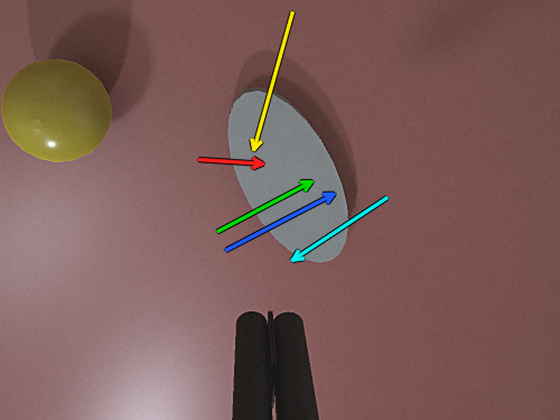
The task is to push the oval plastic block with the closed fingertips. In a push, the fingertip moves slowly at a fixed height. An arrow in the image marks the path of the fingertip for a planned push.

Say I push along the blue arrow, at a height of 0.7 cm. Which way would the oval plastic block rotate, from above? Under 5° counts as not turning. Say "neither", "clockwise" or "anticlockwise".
anticlockwise
